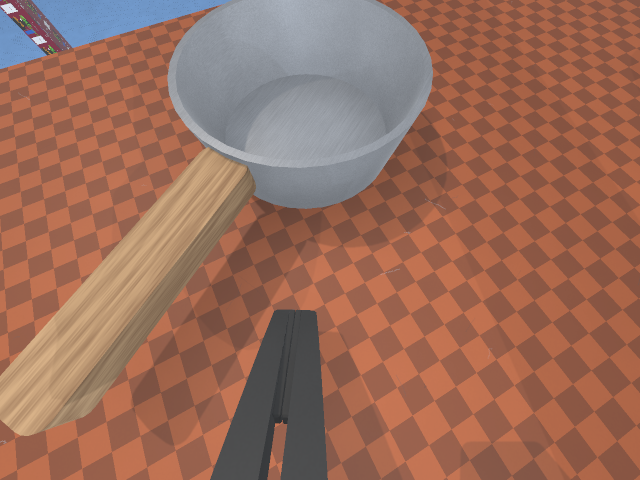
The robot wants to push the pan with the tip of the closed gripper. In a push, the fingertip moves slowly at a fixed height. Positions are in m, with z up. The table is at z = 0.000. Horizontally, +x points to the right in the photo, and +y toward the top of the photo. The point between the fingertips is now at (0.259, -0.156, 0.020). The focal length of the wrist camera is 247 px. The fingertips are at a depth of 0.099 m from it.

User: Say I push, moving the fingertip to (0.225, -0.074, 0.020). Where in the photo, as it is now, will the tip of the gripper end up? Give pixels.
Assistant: (237, 147)

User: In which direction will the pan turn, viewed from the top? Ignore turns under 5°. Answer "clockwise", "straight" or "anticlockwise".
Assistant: clockwise

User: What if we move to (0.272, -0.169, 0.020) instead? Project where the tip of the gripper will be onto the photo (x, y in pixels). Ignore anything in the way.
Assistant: (331, 346)
